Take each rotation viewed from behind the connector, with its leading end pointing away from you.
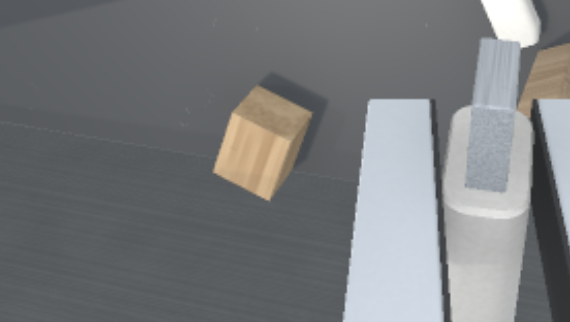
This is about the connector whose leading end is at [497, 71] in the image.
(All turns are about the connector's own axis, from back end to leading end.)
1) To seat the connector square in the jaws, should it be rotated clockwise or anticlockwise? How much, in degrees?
clockwise, 10°
